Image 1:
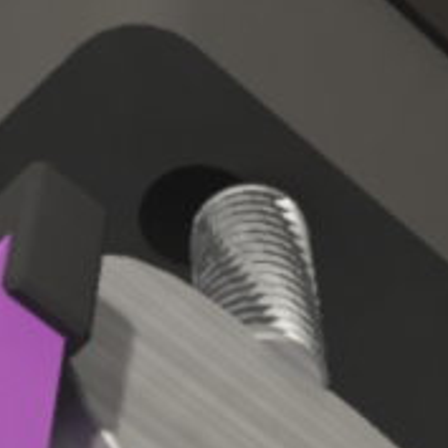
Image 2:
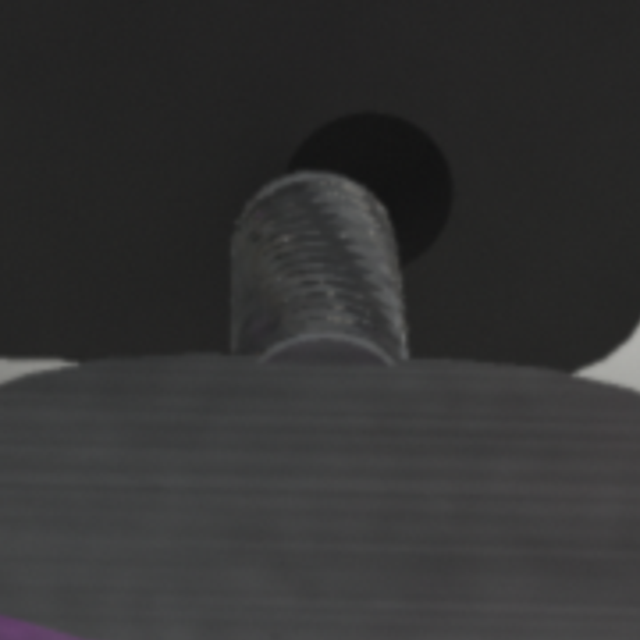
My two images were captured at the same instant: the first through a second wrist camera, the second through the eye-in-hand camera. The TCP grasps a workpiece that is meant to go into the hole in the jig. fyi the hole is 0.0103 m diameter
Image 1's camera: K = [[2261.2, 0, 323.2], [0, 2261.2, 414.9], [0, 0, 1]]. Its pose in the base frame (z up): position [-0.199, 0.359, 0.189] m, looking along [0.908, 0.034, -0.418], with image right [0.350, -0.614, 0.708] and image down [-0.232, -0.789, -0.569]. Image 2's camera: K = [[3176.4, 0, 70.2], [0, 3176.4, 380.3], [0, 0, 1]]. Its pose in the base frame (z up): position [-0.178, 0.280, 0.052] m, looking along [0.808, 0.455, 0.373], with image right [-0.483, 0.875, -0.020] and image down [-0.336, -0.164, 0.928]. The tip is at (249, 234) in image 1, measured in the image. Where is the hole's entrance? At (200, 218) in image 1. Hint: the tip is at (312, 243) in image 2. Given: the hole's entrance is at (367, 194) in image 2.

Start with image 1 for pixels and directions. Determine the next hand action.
Tilt the workpiece's rear end 3 degrees left and 3 degrees farther from the camera, pivoting on its tip. Move the workpiece 4 mm left. Then guide it straight in.
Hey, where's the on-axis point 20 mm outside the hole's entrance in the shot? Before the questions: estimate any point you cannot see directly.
(193, 358)
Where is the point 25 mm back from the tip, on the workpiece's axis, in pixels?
(263, 404)
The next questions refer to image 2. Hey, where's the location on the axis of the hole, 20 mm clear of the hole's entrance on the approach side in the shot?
(385, 310)
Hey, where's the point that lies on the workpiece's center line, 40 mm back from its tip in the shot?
(334, 568)
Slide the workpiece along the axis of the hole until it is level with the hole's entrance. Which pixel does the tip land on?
(311, 233)
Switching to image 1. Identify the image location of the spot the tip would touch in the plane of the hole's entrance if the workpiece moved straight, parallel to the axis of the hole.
(250, 222)
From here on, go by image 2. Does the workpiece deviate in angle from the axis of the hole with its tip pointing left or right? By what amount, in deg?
right, 1 degree
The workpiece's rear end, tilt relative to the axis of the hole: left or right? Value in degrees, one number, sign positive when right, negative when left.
-1
